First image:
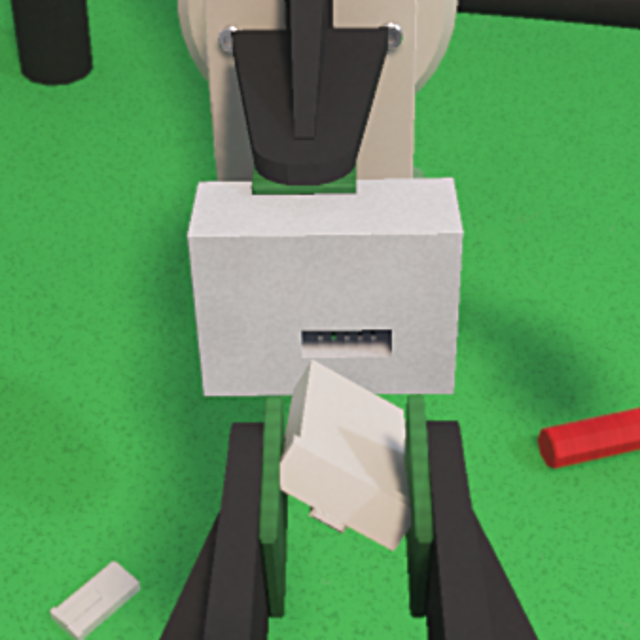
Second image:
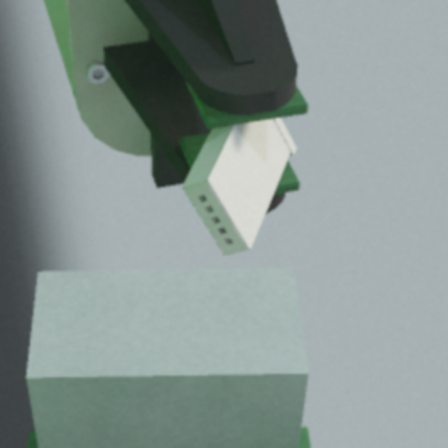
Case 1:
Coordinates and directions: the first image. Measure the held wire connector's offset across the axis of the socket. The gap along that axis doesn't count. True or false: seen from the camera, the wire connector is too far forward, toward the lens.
True
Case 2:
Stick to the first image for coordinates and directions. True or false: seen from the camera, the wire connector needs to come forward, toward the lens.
False
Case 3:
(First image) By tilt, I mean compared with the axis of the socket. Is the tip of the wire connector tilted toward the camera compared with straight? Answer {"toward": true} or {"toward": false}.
{"toward": false}
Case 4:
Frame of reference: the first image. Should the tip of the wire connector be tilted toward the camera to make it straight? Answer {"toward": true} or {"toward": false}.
{"toward": true}
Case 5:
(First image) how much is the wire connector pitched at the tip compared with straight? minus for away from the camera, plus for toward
-19°
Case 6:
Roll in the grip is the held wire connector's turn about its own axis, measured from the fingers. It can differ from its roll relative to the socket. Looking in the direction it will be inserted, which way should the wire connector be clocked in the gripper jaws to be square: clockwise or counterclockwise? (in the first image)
Counterclockwise
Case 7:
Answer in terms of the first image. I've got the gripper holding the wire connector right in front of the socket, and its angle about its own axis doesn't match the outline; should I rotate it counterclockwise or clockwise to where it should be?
Rotate it 31° counterclockwise.
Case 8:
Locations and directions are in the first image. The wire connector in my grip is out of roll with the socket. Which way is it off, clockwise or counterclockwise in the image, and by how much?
Clockwise, by 31°.
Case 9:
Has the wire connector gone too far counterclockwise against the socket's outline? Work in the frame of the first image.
No
